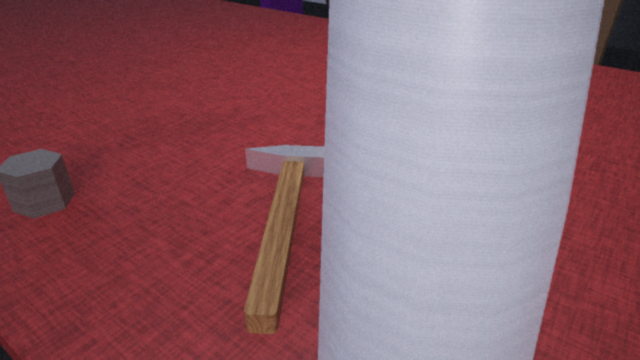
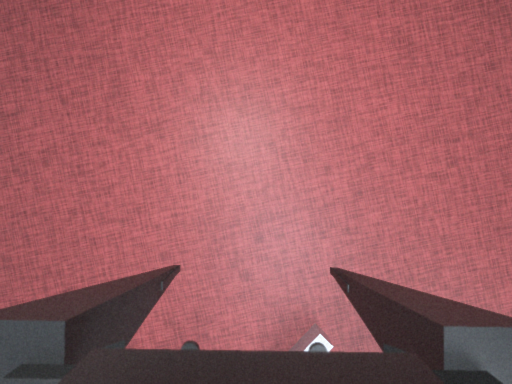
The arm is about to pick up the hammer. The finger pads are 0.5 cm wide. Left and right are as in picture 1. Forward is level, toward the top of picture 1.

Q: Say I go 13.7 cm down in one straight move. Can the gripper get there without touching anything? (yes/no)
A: no
